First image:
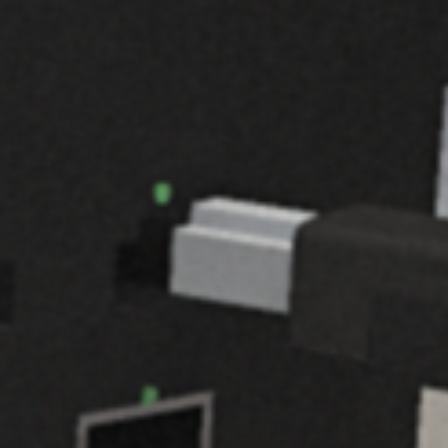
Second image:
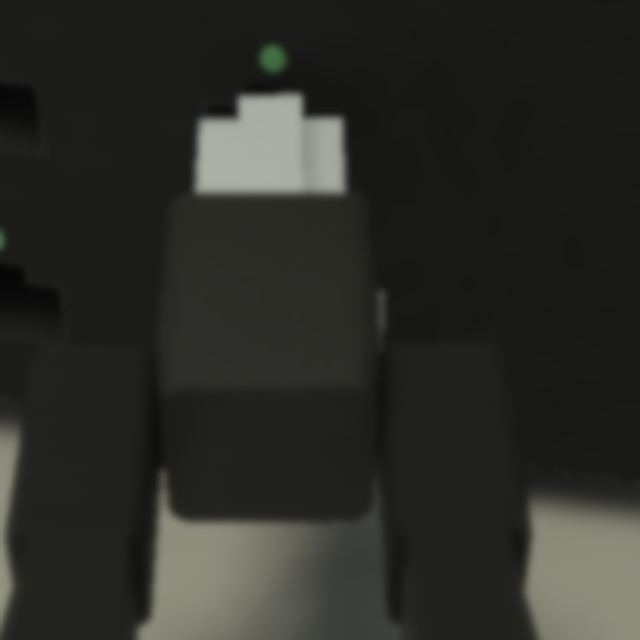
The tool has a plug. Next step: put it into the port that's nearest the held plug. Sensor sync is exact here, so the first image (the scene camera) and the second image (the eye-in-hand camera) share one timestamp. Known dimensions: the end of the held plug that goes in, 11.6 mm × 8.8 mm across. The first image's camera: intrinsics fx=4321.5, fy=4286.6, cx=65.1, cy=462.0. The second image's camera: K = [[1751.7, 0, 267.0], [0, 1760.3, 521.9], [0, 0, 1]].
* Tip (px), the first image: (200, 253)
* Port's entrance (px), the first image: (155, 271)
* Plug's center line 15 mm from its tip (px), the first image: (324, 274)
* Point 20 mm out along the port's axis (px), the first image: (296, 306)
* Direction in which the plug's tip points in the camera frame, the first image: [-0.84, -0.17, 0.52]
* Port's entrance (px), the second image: (274, 145)
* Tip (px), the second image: (271, 152)
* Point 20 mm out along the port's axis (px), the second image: (223, 284)
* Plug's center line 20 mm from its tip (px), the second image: (270, 299)
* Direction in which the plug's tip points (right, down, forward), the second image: [0.01, -0.70, 0.71]
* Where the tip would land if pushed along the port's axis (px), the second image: (283, 117)
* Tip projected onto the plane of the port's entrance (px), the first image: (162, 244)

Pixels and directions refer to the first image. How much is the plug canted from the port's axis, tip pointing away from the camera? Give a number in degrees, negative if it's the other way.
-11

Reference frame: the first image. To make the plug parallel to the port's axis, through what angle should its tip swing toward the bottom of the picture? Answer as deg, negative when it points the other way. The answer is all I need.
-4

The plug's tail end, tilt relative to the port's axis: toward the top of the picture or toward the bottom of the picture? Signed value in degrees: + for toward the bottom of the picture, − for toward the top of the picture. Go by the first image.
-4

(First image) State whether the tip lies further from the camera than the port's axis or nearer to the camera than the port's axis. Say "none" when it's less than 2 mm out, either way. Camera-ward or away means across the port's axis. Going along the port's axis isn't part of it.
none

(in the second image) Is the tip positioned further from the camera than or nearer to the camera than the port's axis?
Nearer

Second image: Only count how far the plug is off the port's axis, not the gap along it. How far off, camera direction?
3.0 mm too close to the camera.
